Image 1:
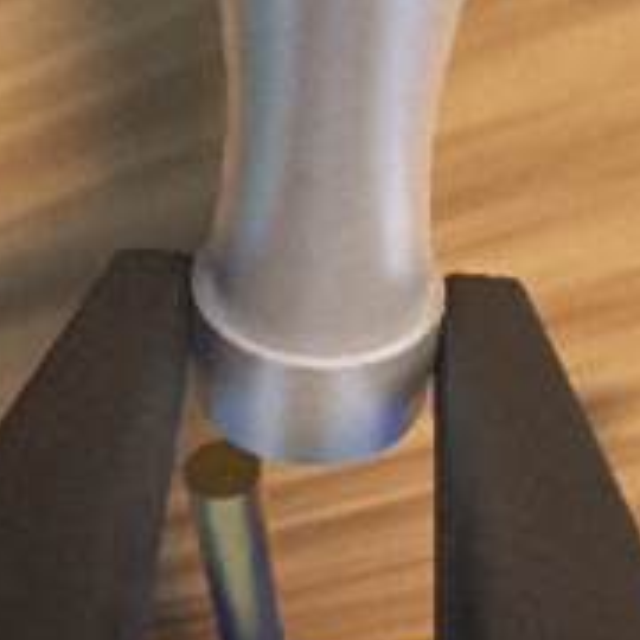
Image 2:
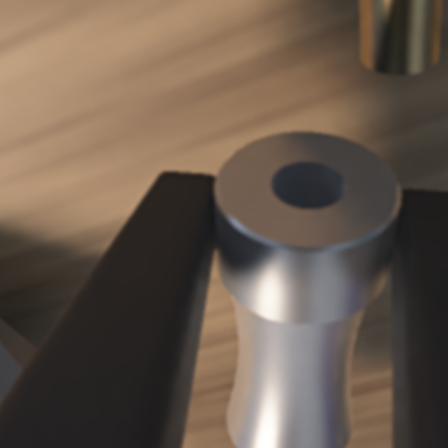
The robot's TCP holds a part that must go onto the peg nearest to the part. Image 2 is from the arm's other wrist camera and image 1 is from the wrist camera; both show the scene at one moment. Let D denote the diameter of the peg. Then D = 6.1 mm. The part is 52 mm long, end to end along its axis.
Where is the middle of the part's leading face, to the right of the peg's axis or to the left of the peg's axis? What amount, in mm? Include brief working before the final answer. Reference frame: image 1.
Leading end at (310, 380), peg at (222, 469)
Gap along the axis ≈ 11.4 mm
Pushed straight on, it lands at (319, 485)
Its miss has a component of 94.5 px right
Scale that way ≈ 13.18 px/mm
Offset = 94.5 / 13.18 = 7.2 mm
=> 7.2 mm right
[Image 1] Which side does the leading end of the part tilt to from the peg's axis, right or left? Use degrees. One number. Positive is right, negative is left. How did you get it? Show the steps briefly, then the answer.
Leading end at (310, 380)
20 mm back along its center line: (329, 132)
If it were straight, that would be at (289, 134)
The difference has a component of 40.1 px right
At about 17.51 px/mm, that's 40.1 / 17.51 = 2.3 mm
Its back end leans asin(2.3 / 20) = 7° that way, so its leading end points left
=> -7
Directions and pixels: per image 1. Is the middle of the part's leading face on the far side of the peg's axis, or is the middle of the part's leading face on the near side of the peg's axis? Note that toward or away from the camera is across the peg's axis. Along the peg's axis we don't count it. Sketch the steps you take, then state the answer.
Image 1: leading end at (310, 380), peg at (222, 469)
Image 2: leading end at (308, 184), peg at (399, 54)
Let g be the gap along the axis, d the offset away from image 1's camera, and s the offset to the right in image 1
s ≈ 7.2 mm
In image 1 it looks 4.9 mm out along the axis: 0.65 g + 0.76 d - 0.05 s = 4.9
In image 2 it looks 10.8 mm out along the axis: 0.86 g - 0.5 d - 0.07 s = 10.8
Solving: g = 11.5 mm, d = -2.9 mm
=> Near side
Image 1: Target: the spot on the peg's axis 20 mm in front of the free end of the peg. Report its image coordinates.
(187, 269)
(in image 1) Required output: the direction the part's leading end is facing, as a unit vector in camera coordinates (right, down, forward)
[-0.04, 0.70, 0.71]
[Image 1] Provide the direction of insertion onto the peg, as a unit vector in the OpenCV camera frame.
[0.08, 0.69, 0.72]
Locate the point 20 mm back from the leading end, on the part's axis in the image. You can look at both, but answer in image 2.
(296, 336)
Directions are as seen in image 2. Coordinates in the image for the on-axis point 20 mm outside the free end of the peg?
(395, 245)
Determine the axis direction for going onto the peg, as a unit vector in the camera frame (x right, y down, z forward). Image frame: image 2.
[-0.07, -0.71, -0.70]
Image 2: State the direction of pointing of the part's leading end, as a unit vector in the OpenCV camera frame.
[0.04, -0.70, -0.71]
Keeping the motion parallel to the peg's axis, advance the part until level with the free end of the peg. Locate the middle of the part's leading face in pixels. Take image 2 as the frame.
(300, 68)
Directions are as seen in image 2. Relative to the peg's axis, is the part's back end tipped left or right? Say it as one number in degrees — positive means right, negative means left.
-7
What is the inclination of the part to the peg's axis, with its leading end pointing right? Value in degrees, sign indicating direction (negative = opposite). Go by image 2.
7
